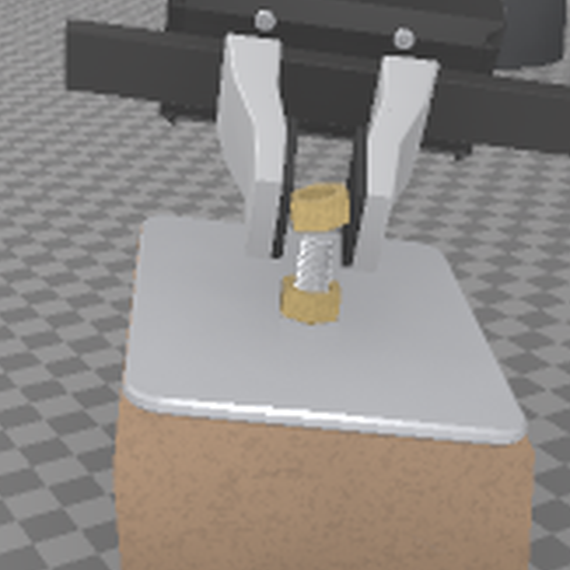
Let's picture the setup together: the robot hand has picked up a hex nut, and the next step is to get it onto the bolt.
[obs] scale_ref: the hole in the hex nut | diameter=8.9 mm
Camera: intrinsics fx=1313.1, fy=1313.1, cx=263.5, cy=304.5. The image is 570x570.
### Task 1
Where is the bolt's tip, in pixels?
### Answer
(319, 235)
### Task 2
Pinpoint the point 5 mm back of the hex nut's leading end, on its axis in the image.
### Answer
(318, 201)
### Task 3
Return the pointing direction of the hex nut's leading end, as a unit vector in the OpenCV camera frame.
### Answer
[0.17, 0.92, 0.37]
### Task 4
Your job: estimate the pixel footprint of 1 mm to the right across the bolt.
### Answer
4.5
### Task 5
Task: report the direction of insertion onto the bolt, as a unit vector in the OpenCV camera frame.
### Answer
[-0.13, 0.92, 0.38]
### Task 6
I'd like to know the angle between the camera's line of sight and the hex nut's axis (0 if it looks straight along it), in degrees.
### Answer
72°
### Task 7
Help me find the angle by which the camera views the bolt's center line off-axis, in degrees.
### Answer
71°
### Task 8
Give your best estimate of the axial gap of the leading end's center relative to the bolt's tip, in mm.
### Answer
2.7 mm
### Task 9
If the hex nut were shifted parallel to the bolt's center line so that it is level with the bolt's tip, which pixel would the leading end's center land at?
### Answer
(319, 233)
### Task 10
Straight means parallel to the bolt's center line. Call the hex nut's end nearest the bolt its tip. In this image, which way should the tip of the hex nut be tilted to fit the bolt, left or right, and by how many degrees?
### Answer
Left, 17 degrees
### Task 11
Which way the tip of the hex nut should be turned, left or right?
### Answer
It should be turned to the left.
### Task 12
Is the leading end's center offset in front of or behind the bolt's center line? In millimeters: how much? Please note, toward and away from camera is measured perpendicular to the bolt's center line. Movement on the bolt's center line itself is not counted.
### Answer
Hard to tell from this view: somewhere between 4.0 mm in front and 7.0 mm behind. I'd look again from closer, or from another side.
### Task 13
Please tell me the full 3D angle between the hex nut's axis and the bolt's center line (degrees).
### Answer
17°
